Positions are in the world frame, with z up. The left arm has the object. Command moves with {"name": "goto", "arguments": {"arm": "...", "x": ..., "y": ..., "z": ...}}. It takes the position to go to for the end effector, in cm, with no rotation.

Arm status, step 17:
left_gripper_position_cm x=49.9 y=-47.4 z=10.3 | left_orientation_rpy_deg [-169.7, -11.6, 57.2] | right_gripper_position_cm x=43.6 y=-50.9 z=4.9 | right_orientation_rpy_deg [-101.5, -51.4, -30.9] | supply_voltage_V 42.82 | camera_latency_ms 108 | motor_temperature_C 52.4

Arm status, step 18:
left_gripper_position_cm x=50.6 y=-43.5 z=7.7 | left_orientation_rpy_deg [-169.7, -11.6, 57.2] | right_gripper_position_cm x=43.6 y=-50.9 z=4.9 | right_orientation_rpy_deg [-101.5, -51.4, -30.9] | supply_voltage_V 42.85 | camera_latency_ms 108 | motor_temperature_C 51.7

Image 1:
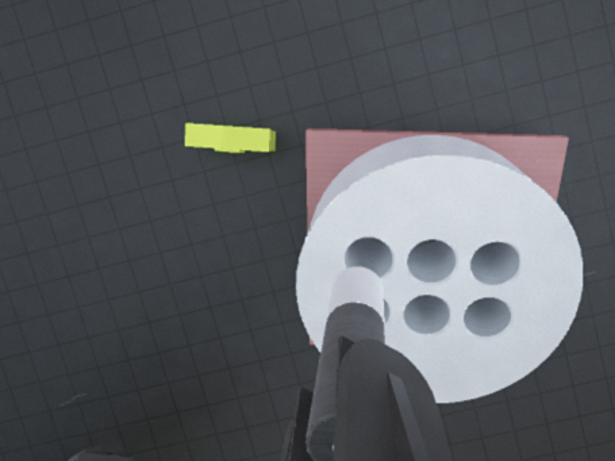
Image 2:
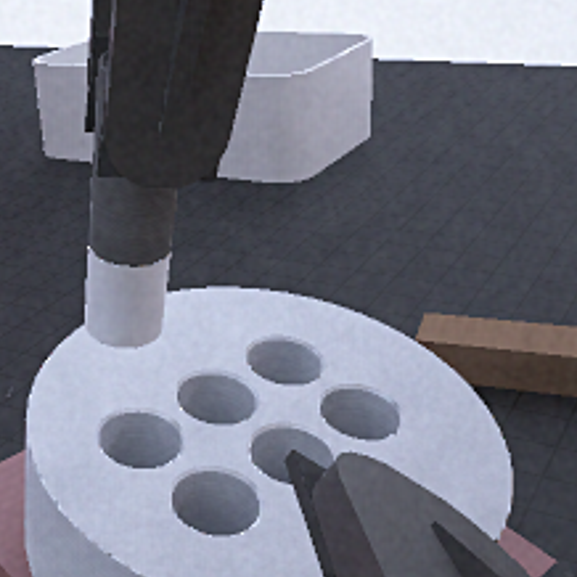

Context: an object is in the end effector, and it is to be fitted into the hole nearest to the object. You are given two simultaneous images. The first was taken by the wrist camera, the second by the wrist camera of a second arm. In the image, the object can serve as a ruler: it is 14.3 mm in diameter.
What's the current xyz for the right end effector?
x=43.6 y=-50.9 z=4.9
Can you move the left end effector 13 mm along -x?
{"name": "goto", "arguments": {"arm": "left", "x": 49.3, "y": -43.5, "z": 7.7}}
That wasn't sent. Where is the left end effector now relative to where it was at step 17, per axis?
x=0.7 y=3.9 z=-2.6
